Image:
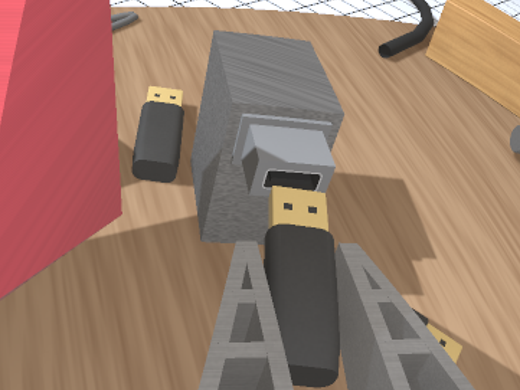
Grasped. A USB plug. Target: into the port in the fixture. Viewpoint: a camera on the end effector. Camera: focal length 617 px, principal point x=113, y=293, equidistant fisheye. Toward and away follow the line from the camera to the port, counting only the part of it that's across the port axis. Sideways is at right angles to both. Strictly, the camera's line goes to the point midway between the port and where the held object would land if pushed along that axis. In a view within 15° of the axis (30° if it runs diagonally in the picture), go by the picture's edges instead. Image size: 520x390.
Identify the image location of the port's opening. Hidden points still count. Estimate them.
x=292, y=180

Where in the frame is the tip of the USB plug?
x=297, y=195

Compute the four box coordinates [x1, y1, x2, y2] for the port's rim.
[262, 170, 321, 191]

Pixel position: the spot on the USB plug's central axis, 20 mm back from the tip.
x=299, y=269

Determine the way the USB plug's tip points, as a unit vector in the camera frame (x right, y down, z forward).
[0.15, -0.83, 0.53]

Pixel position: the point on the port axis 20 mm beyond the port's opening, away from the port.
x=310, y=246

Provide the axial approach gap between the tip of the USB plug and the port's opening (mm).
5.9

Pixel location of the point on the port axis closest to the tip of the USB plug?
x=297, y=198

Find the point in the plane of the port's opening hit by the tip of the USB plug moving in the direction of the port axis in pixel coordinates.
x=291, y=177

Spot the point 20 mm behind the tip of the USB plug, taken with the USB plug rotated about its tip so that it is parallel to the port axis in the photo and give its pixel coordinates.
x=316, y=265

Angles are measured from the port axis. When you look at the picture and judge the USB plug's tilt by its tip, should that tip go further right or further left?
The tip should go further left.

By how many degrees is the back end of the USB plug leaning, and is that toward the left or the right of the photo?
10°, toward the left.

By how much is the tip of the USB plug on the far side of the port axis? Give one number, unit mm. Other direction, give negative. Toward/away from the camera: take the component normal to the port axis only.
-1.1

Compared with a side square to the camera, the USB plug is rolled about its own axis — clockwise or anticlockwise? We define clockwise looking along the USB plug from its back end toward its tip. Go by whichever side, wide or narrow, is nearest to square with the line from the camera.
Clockwise
